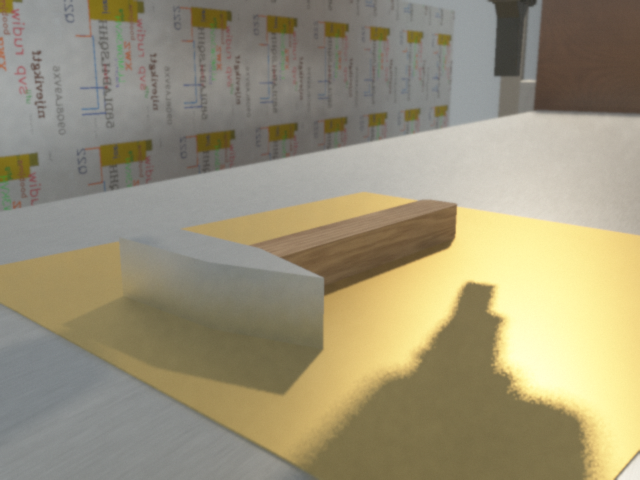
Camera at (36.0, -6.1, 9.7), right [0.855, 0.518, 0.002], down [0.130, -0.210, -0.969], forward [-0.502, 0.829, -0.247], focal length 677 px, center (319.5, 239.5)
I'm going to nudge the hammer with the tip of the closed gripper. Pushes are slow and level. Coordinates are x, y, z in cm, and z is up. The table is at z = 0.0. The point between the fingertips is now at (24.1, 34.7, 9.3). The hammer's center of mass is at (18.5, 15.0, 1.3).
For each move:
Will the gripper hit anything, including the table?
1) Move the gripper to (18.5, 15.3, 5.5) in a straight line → No
